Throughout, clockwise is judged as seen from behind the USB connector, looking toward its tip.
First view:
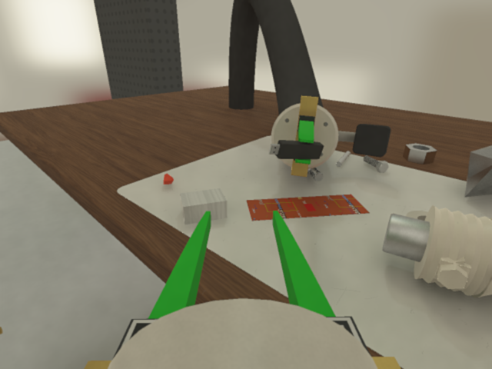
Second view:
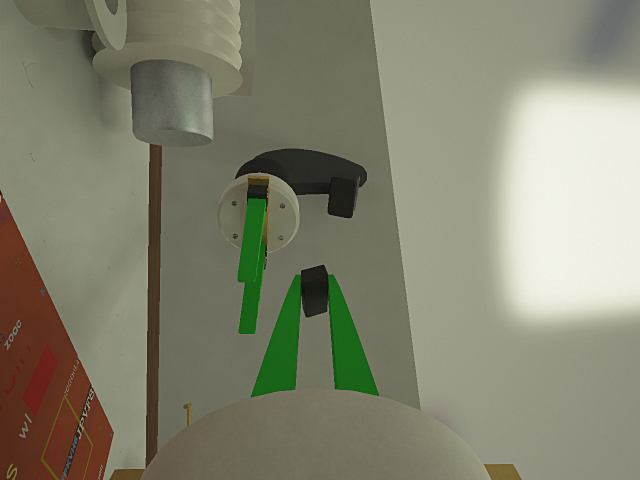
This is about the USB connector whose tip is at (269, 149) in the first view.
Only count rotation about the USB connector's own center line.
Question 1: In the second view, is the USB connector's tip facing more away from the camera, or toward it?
Away
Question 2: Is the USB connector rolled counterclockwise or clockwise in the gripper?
Counterclockwise
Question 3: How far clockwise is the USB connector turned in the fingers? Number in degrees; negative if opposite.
-17
